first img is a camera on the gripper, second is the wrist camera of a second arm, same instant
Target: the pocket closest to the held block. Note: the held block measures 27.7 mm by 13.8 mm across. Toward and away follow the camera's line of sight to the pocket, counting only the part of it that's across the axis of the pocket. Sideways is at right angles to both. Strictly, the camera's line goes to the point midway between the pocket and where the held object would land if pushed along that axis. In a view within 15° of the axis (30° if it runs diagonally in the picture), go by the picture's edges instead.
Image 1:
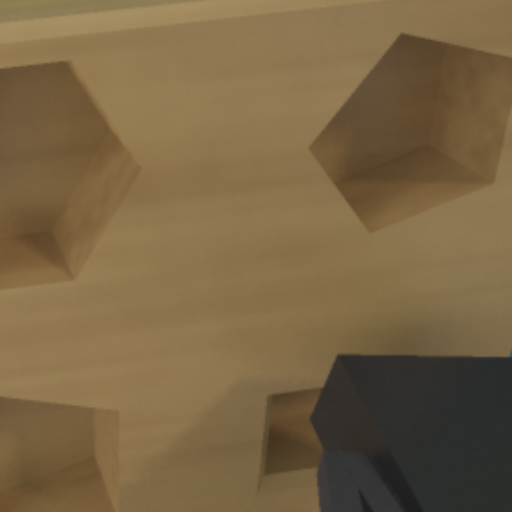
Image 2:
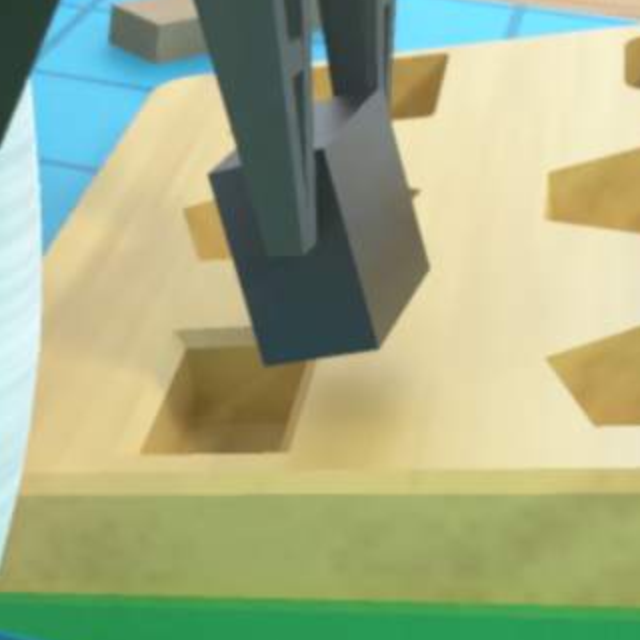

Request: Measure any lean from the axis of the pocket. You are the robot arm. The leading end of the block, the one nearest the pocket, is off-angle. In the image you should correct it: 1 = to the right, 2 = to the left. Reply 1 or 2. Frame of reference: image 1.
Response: 2
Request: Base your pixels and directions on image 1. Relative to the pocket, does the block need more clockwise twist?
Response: No.
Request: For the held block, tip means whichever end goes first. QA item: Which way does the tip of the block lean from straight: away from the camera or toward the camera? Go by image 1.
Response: The tip leans 3° toward the camera.
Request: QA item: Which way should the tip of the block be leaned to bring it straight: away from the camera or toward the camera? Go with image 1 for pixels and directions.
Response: The tip should be leaned 3° away from the camera.
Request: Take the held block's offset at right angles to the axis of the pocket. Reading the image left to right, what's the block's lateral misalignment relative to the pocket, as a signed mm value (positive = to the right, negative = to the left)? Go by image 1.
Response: +9.9 mm
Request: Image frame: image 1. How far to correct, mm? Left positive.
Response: 9.9 mm
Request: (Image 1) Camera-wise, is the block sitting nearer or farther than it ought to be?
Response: nearer
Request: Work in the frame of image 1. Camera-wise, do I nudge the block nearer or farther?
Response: farther
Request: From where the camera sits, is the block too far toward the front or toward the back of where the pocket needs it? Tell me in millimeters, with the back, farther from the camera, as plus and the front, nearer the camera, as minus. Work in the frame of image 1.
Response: -13.1 mm
